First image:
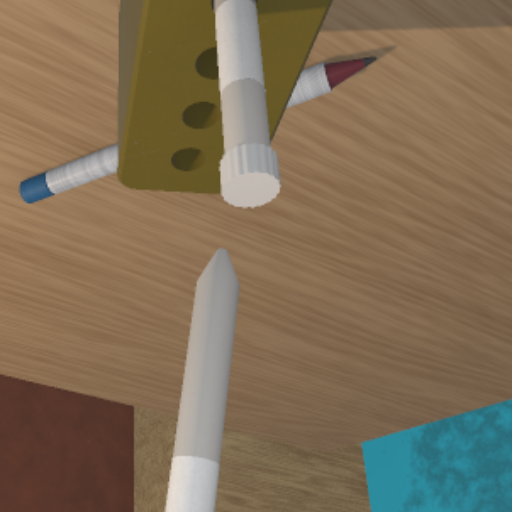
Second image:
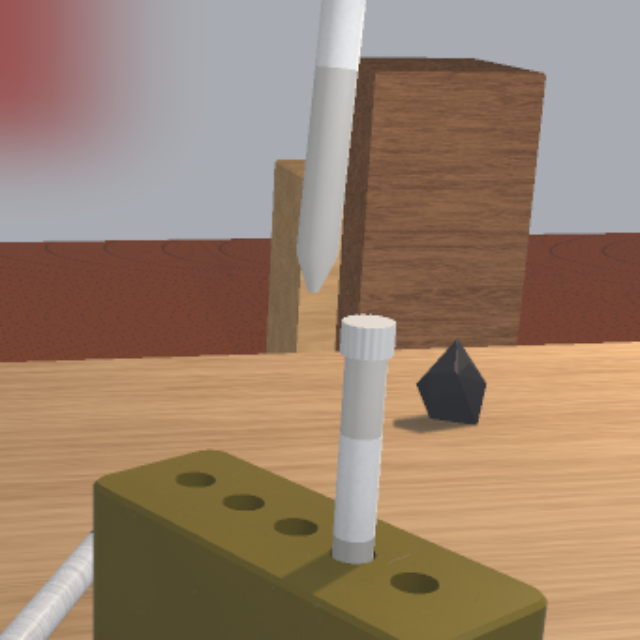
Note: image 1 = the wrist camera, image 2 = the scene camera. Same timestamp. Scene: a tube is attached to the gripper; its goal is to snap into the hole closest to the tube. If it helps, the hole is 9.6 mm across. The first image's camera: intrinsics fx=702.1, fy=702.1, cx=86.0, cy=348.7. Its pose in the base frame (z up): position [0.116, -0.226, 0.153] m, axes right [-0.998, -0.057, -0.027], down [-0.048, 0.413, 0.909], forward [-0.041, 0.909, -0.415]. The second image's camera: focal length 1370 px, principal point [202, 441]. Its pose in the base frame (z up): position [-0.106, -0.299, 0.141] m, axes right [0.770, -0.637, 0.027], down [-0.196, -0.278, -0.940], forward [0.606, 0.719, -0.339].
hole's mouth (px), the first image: [216, 63]
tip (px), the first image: [222, 251]
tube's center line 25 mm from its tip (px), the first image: [207, 366]
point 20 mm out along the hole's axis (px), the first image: [220, 131]
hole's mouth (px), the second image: [295, 527]
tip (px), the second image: [313, 292]
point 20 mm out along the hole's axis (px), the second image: [300, 438]
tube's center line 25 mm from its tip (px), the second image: [326, 165]
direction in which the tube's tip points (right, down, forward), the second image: [-0.09, 0.98, 0.19]
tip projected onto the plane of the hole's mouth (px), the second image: [300, 525]
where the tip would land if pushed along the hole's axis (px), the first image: [210, 63]
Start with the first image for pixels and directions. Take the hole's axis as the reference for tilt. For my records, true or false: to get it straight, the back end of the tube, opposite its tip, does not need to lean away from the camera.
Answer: True
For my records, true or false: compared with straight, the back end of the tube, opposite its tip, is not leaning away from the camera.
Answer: False
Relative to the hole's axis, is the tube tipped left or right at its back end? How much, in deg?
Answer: 9 degrees left
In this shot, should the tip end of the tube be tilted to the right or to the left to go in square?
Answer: It should be tilted to the left.
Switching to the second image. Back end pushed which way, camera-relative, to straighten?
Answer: Toward the camera.
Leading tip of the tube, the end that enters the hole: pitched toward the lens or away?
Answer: Toward the lens
